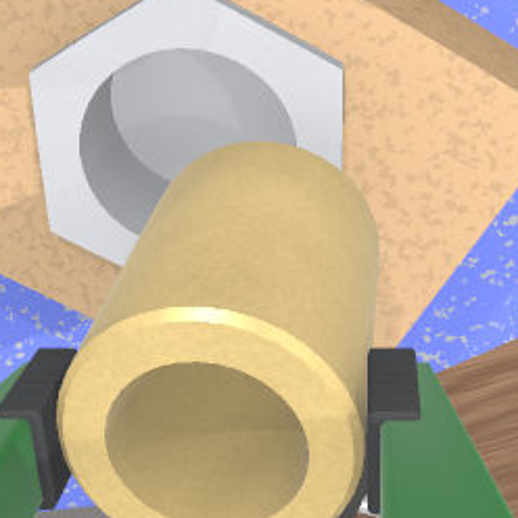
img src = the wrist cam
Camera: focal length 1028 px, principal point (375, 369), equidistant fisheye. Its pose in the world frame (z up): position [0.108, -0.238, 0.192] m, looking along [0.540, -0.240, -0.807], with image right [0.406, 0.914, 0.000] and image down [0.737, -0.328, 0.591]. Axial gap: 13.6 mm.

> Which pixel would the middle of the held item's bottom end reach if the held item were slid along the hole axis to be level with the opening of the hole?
(271, 210)
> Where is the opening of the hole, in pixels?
(186, 153)
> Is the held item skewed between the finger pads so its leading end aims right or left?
Right
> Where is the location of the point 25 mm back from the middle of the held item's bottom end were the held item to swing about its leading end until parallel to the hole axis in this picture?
(248, 336)
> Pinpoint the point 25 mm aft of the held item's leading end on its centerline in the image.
(241, 326)
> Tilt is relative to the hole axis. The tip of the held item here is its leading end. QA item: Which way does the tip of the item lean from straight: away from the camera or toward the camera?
The tip leans 3° away from the camera.
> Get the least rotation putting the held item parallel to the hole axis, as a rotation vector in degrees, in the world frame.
[0, 4, 0]
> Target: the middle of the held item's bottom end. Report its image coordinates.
(264, 249)
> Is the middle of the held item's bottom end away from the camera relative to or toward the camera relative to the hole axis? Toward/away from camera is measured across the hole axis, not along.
Away
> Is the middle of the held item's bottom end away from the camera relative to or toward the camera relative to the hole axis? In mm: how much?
6 mm away
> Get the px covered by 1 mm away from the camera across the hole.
5.3
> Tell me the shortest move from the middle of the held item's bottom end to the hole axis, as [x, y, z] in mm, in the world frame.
[-15.9, -8.2, 0.0]
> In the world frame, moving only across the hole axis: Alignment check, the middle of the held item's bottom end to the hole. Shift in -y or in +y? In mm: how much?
8 mm -y
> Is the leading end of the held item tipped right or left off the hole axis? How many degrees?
3° right
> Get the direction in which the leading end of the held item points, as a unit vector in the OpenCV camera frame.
[0.04, -0.54, 0.84]
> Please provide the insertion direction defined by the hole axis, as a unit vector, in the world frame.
[0.00, 0.00, -1.00]
